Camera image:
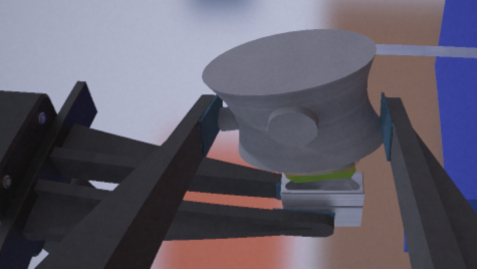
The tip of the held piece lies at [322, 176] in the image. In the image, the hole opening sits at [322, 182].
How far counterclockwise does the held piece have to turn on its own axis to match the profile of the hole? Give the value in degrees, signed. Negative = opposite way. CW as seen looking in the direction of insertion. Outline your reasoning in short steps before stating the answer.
Across its tip, its midline runs from [295, 178] to [350, 173]
Matched to the hole, that would run from [295, 179] to [350, 173]
So it's rolled about 1° clockwise
Answer: +1

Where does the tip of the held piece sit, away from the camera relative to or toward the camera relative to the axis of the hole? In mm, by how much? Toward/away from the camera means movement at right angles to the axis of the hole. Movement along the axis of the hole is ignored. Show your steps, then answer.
Tip at [322, 176], hole at [322, 182]
Gap along the axis ≈ 7.1 mm
Pushed straight in, it lands at [323, 188]
Its miss has a component of 6.4 px toward the camera
Scale that way ≈ 2.32 px/mm
Offset = 6.4 / 2.32 = 2.8 mm
Answer: Toward, 2.8 mm

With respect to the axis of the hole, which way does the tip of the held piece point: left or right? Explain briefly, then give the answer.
Tip at [322, 176]
50 mm back along its center line: [285, 60]
If it were straight, that would be at [322, 57]
The difference has a component of 36.8 px left
At about 3.92 px/mm, that's 36.8 / 3.92 = 9.4 mm
Its back end leans asin(9.4 / 50) = 11° that way, so its tip points right
Answer: Right

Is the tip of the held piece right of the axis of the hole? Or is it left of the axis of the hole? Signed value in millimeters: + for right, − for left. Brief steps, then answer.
Tip at [322, 176], hole at [322, 182]
Gap along the axis ≈ 7.1 mm
Pushed straight in, it lands at [323, 188]
Its miss has a component of 0.3 px right
Scale that way ≈ 2.87 px/mm
Offset = 0.3 / 2.87 = 0.1 mm
Answer: +0.1
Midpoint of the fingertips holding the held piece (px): [300, 107]
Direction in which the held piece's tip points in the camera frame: [0.17, 0.69, 0.70]
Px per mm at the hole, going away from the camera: 2.3
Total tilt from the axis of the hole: 11°
